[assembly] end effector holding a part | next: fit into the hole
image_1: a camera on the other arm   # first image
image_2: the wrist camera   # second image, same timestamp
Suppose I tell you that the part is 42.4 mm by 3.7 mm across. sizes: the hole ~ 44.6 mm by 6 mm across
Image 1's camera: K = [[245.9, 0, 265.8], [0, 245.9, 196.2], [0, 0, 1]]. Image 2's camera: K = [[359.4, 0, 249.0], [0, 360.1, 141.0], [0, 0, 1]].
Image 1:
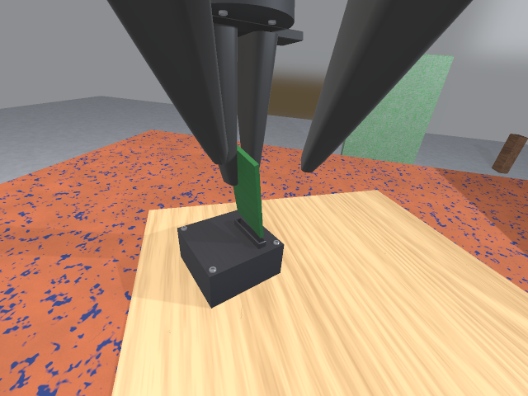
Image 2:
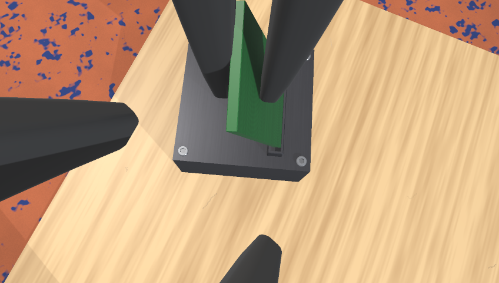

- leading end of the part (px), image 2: [279, 109]
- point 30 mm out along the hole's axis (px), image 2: [285, 93]
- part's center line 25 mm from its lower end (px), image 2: [271, 101]
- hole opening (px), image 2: [278, 113]
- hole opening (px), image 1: [249, 229]
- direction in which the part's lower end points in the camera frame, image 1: [0.03, 0.68, 0.74]
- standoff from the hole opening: 8.0 mm
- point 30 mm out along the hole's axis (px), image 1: [250, 204]
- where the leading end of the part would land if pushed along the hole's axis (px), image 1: [249, 229]
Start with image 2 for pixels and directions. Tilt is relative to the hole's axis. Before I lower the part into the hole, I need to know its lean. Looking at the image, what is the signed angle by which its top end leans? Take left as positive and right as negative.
12°
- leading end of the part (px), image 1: [249, 223]
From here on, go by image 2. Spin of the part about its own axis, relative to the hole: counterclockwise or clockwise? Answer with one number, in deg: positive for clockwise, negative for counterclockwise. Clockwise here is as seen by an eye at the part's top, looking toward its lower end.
0
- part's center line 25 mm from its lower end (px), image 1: [247, 207]
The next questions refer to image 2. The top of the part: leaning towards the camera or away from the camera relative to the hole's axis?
towards
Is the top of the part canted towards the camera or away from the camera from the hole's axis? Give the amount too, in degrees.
16 deg towards
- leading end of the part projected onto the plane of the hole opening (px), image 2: [278, 114]
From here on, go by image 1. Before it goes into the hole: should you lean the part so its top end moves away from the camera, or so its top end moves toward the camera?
away
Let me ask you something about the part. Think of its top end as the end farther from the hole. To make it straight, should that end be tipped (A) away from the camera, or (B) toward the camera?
A
